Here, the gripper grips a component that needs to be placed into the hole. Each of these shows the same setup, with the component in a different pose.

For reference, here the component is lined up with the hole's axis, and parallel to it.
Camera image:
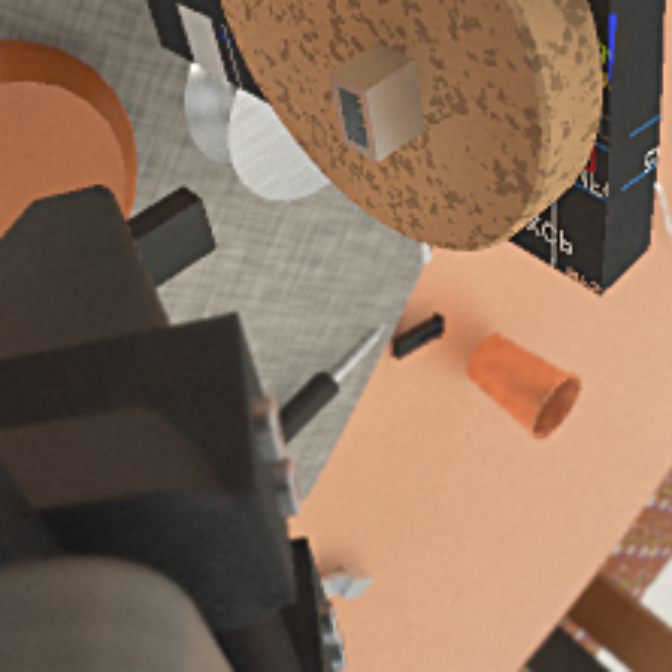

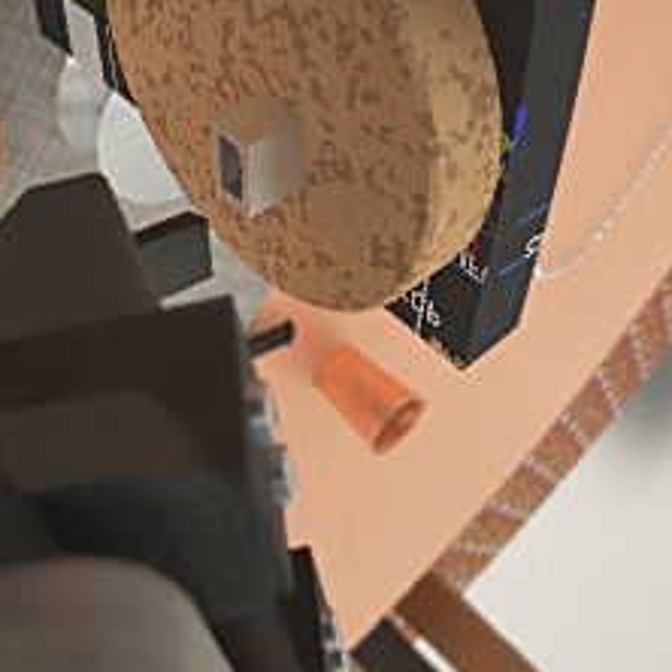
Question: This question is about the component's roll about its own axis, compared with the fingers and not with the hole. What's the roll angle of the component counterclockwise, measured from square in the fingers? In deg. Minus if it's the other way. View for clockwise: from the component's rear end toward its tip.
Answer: +6
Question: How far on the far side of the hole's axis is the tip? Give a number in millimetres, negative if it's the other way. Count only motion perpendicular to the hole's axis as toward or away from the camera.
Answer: +4.7
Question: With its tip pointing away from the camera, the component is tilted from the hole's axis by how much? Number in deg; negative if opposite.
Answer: +10
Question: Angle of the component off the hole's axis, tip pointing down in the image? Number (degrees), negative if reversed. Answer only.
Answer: +6
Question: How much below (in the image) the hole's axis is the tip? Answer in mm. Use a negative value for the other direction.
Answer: +6.9
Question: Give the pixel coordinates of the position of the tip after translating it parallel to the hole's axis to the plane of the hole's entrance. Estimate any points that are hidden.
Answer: [241, 220]

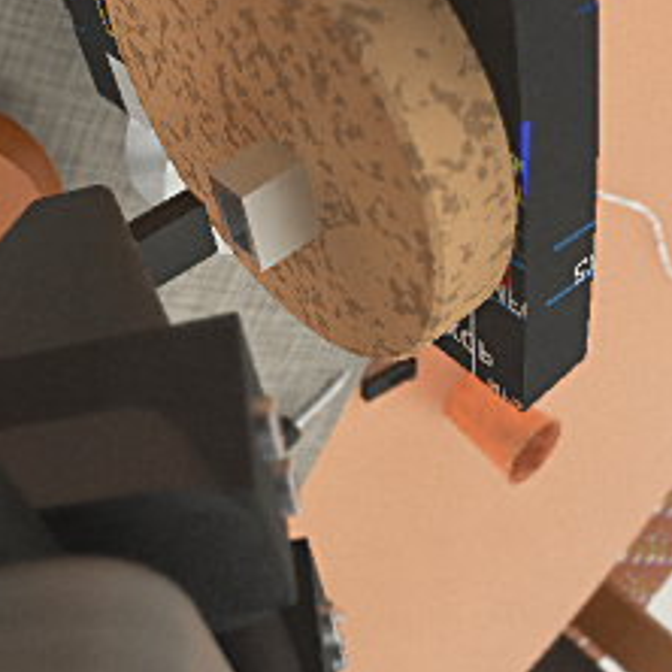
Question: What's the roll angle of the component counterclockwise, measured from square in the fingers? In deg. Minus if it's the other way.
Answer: -2
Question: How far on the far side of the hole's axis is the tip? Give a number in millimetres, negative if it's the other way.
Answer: +4.1
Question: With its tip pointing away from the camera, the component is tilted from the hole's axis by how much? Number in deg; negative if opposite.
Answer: -2
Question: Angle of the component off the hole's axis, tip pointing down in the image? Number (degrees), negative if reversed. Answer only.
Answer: +1
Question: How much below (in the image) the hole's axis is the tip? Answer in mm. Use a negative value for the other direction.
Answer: -2.5
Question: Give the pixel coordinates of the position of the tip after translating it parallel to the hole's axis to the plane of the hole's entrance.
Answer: [216, 211]

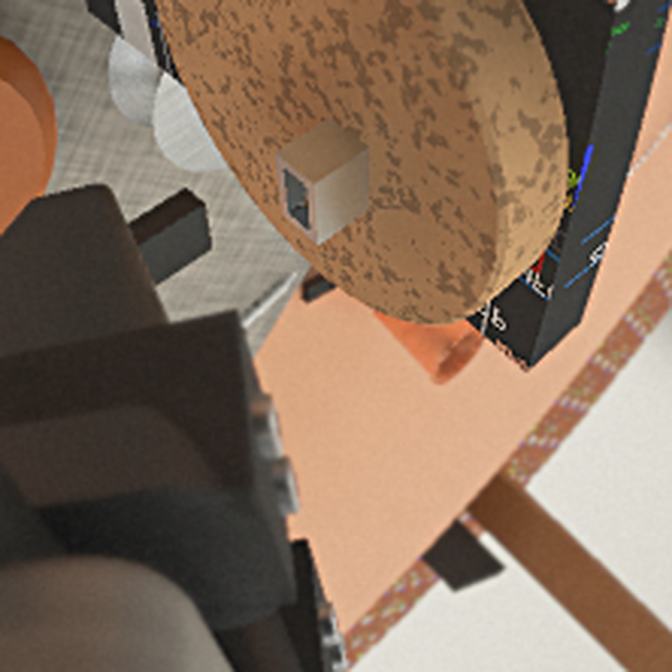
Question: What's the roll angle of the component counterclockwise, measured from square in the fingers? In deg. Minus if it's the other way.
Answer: -9
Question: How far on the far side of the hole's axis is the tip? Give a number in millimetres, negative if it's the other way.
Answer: +2.4
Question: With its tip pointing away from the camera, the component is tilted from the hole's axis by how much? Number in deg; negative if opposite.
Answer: +3
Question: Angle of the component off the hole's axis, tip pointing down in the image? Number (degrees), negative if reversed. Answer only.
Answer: 0
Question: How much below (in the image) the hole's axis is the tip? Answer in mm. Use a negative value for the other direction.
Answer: -5.1
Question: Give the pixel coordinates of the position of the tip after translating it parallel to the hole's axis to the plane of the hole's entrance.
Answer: [270, 172]

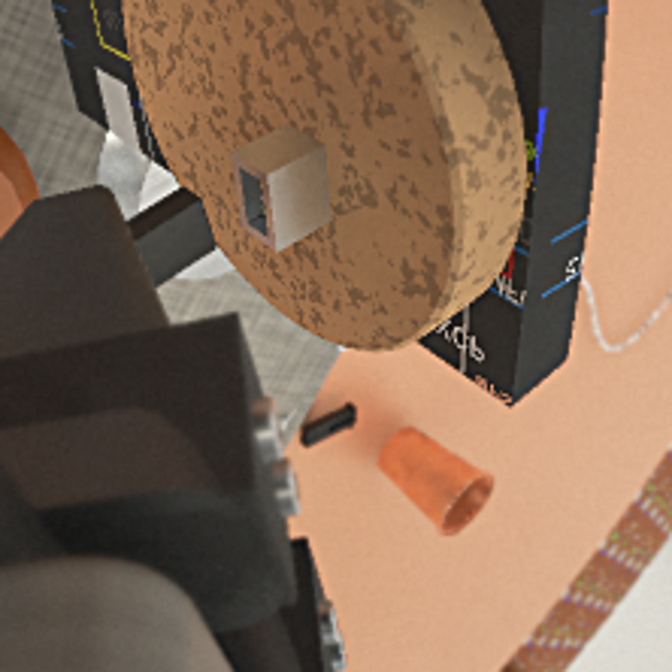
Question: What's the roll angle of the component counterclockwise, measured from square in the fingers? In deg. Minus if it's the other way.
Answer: 0
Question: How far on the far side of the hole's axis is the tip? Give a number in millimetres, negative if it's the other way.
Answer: +2.3
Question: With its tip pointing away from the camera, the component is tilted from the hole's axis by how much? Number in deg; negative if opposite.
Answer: -6
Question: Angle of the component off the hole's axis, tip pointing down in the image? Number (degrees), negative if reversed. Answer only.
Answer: -5
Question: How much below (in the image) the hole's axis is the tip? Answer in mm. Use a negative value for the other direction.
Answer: -1.7
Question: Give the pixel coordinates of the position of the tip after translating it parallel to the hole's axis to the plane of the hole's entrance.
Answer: [240, 195]

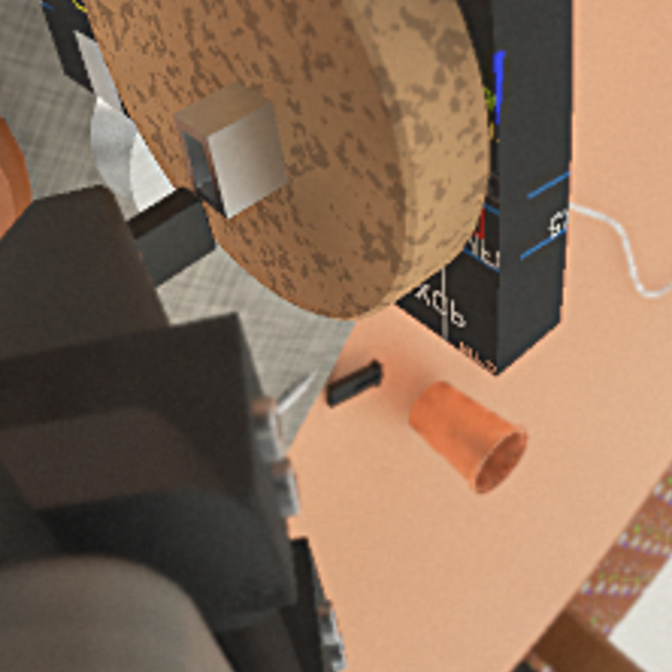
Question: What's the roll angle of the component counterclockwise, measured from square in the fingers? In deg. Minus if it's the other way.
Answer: 0
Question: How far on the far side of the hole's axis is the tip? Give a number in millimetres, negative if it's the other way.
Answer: +7.8
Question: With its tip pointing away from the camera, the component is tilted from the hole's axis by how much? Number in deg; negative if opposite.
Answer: -2
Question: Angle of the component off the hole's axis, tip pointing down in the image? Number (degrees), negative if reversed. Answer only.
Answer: -2
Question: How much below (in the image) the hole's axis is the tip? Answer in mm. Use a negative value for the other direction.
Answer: +5.5
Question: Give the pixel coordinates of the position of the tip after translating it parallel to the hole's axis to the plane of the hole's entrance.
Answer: [203, 215]

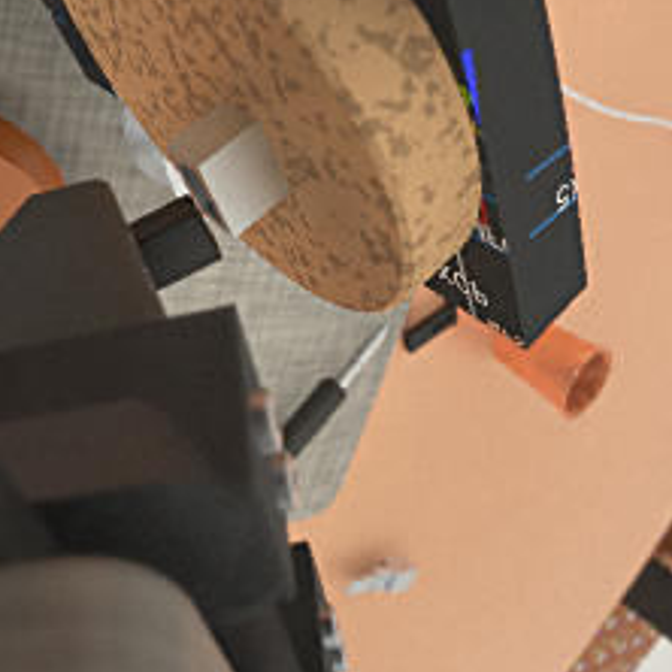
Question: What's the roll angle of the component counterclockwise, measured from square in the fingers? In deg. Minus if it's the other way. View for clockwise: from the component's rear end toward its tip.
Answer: -3
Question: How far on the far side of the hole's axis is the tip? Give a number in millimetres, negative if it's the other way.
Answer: -0.1
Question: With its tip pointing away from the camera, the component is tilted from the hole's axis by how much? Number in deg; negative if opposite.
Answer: -18
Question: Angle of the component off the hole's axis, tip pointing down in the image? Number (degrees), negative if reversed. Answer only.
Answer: +12
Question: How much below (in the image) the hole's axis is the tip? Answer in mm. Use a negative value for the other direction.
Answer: +3.8
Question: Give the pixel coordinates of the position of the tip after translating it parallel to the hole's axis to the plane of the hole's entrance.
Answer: [218, 215]

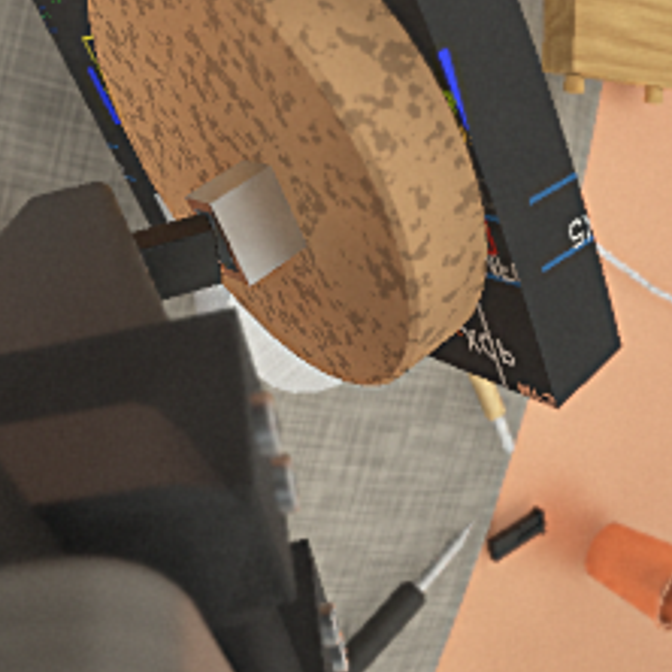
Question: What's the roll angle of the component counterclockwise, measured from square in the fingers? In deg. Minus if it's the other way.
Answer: +1
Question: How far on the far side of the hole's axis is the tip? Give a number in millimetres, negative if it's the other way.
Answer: -1.5
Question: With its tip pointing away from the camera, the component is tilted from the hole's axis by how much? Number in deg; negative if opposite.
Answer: -10
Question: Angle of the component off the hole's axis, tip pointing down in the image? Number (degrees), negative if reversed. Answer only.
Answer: +18
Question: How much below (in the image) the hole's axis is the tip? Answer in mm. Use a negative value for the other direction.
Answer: +0.6
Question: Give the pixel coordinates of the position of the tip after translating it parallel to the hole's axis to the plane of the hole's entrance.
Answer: [222, 242]
